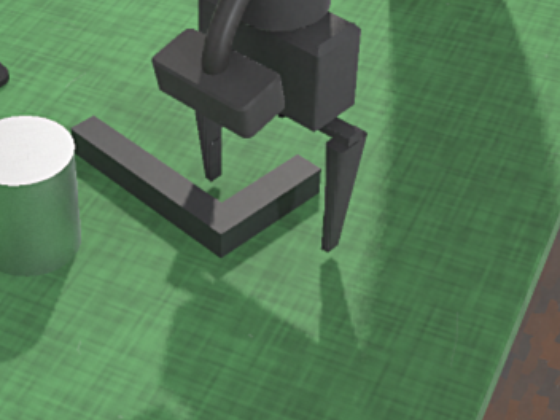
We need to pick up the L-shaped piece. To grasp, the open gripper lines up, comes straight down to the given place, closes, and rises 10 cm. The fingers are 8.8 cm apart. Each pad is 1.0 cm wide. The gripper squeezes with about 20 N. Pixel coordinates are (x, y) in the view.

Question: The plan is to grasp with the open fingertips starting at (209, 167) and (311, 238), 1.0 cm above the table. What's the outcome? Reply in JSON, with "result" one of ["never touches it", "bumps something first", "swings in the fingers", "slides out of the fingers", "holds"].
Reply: {"result": "holds"}
